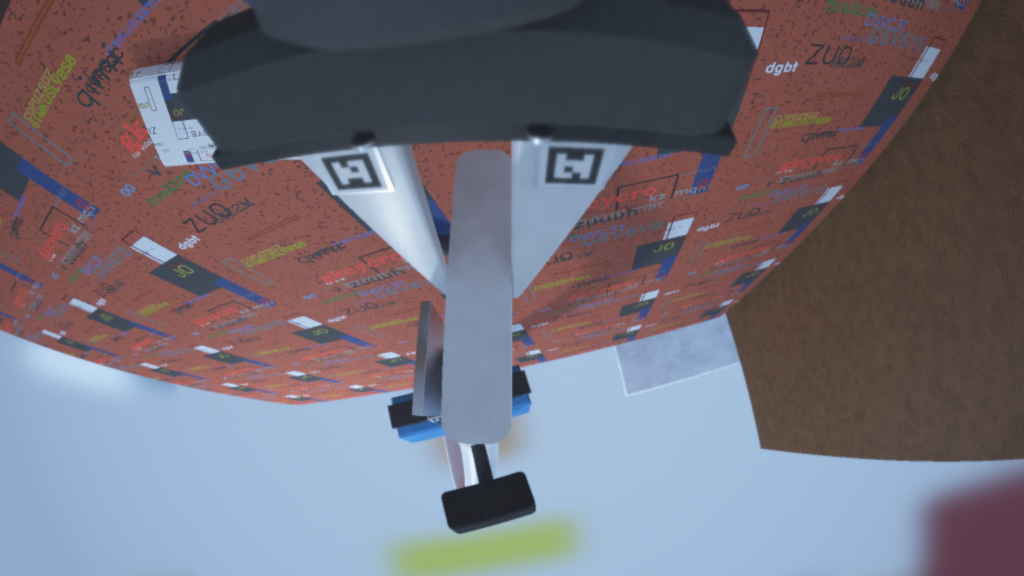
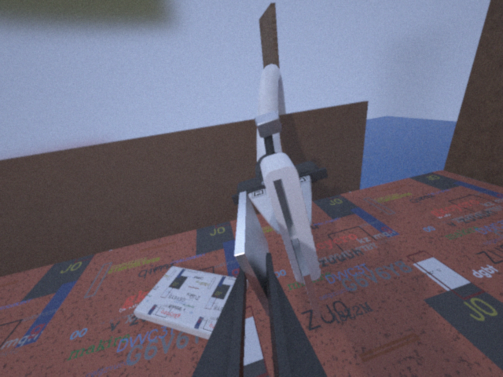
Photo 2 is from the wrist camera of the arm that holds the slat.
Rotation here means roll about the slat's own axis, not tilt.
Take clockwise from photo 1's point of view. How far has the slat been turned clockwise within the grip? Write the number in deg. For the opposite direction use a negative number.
18
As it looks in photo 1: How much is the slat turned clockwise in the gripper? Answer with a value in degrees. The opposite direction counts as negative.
18
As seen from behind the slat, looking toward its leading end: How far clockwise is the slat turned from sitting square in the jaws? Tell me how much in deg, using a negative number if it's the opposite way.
-18
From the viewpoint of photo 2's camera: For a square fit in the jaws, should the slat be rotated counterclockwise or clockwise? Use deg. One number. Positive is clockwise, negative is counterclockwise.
18
